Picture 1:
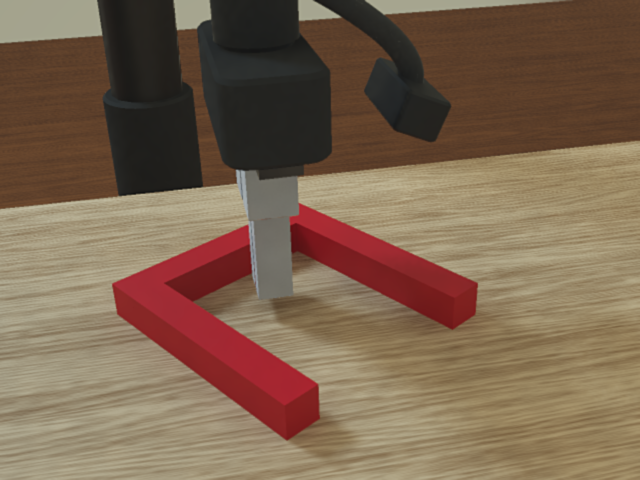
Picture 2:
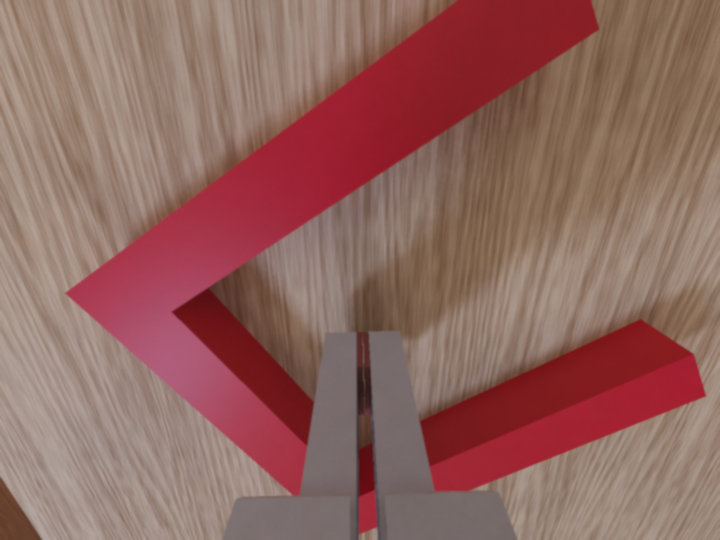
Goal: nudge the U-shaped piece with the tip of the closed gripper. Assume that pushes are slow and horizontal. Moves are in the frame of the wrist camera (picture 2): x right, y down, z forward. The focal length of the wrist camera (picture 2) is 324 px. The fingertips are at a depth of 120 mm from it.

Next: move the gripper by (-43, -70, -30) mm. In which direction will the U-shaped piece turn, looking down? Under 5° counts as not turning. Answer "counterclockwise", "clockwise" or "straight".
straight
